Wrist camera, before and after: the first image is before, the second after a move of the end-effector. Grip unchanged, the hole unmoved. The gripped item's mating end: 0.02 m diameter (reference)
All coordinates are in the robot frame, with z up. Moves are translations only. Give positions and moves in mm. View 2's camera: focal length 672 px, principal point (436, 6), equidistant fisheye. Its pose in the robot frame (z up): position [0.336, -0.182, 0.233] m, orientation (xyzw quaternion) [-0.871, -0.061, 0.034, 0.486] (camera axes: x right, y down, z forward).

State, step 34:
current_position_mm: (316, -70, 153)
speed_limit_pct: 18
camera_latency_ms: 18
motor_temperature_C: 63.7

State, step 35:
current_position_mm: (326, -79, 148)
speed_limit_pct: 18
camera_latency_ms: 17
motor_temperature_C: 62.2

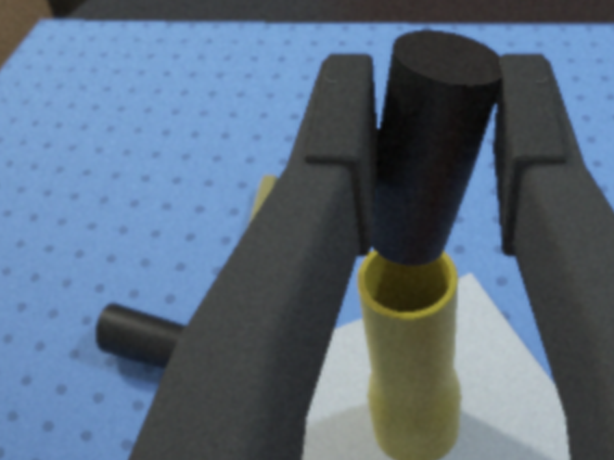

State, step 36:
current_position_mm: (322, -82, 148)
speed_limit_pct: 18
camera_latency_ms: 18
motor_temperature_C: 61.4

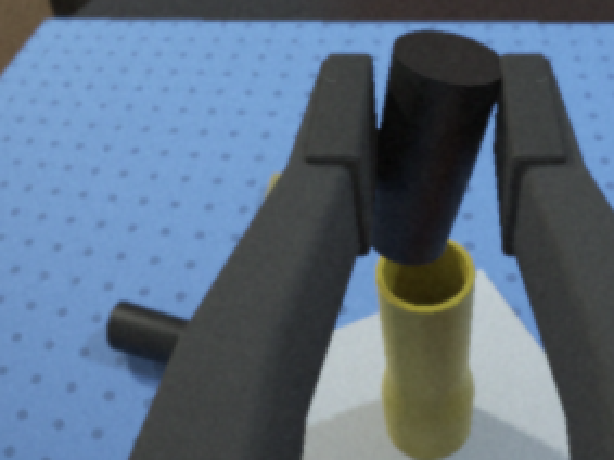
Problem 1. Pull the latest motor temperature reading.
61.4 C
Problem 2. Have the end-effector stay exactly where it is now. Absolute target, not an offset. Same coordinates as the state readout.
(322, -82, 148)
